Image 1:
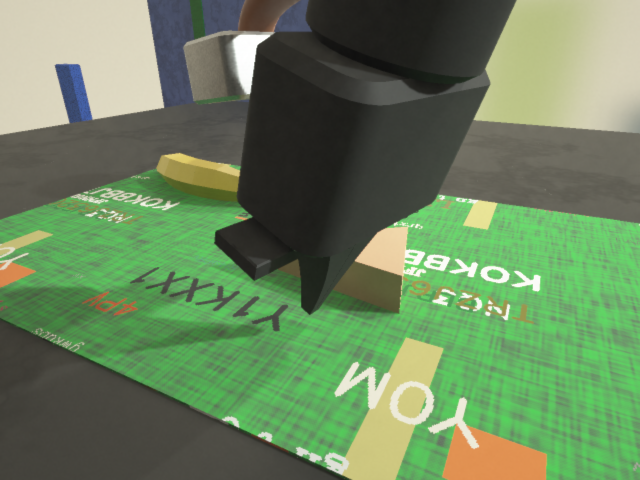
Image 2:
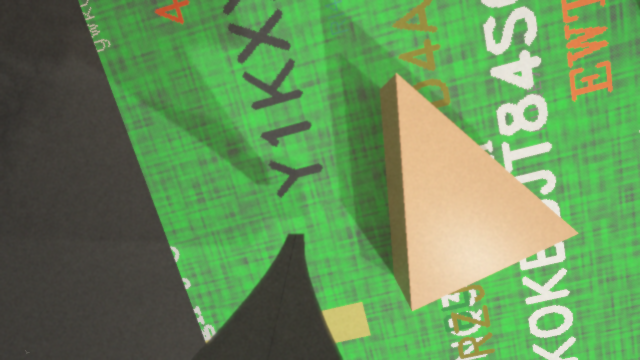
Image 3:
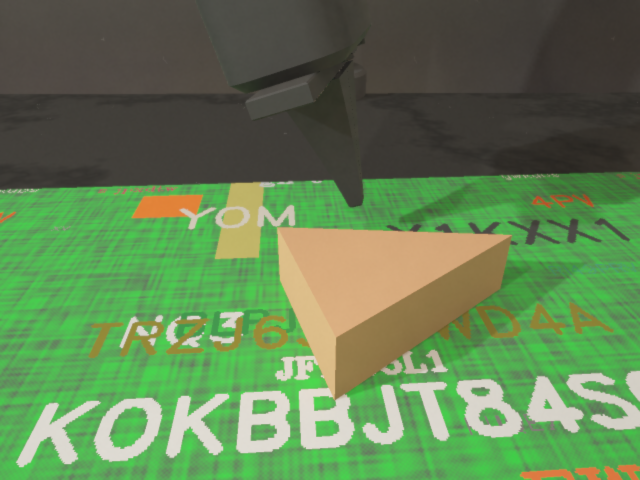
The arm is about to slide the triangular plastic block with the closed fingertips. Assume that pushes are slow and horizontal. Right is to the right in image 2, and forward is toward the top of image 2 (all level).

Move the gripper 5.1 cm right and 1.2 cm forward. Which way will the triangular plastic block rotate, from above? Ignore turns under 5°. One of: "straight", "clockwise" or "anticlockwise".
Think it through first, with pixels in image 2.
The push goes from [296, 238] to [438, 207].
In image 2, it goes mostly right.
The center of mass is at [446, 203].
The push's line passes through the center of mass.
Pushing right, through the center of mass, slides it with almost no turn.
Answer: straight
